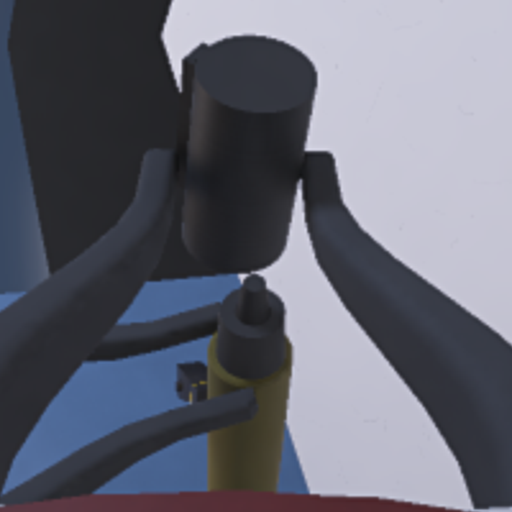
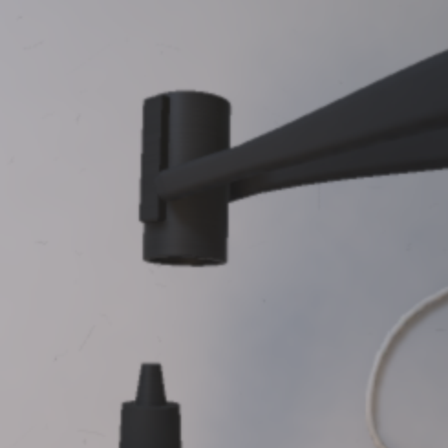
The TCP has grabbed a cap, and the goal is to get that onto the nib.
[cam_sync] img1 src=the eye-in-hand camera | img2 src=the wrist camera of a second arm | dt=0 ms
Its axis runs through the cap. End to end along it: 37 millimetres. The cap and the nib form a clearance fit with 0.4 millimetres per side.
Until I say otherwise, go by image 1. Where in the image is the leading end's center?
[234, 234]
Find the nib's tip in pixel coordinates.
[254, 282]
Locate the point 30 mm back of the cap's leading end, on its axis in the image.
[252, 105]
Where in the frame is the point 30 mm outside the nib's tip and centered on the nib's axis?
[260, 175]
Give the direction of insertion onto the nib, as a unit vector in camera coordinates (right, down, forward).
[-0.02, 0.75, 0.66]
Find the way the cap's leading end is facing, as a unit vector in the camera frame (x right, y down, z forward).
[-0.09, 0.74, 0.67]
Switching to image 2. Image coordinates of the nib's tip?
[151, 363]
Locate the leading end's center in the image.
[184, 261]
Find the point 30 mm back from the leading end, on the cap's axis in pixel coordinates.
[188, 132]
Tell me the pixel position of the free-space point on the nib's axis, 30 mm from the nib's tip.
[152, 233]
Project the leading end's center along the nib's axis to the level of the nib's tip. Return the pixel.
[183, 366]
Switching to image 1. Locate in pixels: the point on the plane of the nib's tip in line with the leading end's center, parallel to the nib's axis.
[232, 315]
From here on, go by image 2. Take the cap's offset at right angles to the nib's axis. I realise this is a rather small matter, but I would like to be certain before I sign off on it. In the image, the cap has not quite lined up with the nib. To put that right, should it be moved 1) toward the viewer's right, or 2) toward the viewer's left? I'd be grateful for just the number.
2
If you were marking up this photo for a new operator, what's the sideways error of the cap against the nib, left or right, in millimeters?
Right, 7.2 mm
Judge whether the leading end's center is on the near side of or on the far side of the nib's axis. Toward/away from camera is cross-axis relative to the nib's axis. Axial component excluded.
Near side
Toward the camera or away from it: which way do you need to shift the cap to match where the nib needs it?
Away
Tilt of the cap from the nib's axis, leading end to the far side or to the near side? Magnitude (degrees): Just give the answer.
Near side, 4°
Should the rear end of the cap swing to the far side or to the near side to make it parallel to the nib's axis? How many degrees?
Near side, 4°
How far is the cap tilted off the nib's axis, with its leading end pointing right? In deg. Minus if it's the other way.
-1
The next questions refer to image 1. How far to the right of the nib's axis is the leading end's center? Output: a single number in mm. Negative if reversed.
-4.1
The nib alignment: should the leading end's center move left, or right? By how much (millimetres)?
Right, 4.1 mm
